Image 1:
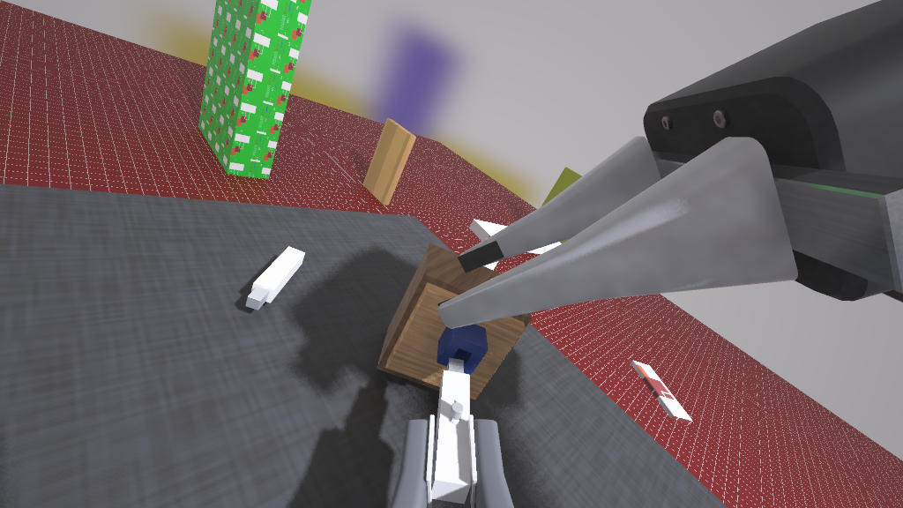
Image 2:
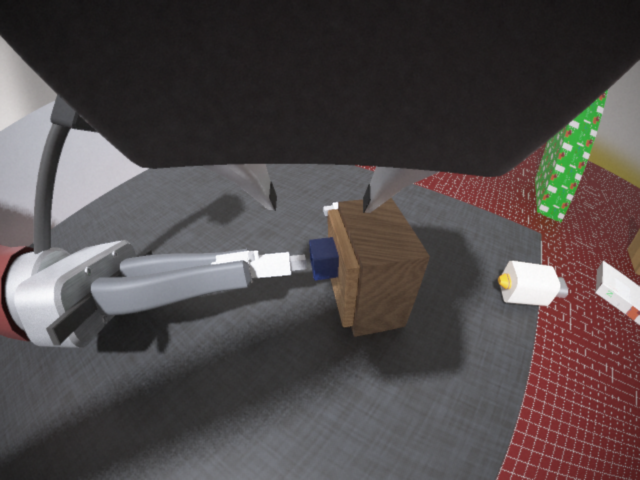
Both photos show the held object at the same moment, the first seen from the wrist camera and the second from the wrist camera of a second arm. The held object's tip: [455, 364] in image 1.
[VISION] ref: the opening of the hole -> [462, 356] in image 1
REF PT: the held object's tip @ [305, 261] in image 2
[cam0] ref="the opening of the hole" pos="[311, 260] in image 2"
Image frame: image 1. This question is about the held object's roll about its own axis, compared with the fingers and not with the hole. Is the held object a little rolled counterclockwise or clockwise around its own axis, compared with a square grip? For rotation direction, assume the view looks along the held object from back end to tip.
Clockwise
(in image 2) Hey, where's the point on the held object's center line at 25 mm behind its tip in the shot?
[261, 265]
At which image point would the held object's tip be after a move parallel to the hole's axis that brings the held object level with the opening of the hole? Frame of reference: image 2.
[311, 261]
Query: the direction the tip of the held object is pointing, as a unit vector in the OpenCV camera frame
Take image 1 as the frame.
[0.04, -0.41, 0.91]
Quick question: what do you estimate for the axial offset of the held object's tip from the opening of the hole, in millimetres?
3.2 mm
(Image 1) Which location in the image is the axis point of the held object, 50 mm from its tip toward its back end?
[450, 487]
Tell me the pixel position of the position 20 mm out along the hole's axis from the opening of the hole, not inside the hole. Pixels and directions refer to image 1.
[462, 394]
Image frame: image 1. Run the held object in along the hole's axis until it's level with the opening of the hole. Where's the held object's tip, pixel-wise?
[455, 358]
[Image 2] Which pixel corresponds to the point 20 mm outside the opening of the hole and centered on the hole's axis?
[275, 264]
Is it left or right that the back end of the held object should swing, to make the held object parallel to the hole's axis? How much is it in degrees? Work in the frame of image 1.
Right, 1°
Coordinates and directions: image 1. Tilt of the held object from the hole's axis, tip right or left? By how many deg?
Right, 1°
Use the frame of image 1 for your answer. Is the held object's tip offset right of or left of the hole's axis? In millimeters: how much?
Left, 2.9 mm
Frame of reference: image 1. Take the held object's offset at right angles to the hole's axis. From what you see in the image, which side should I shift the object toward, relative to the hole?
The right
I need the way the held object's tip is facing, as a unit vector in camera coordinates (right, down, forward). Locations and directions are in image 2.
[0.99, -0.09, 0.09]
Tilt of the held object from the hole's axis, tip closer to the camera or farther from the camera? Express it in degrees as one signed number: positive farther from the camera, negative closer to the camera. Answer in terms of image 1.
1
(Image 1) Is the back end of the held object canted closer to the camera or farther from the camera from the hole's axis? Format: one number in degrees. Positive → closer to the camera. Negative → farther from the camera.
1
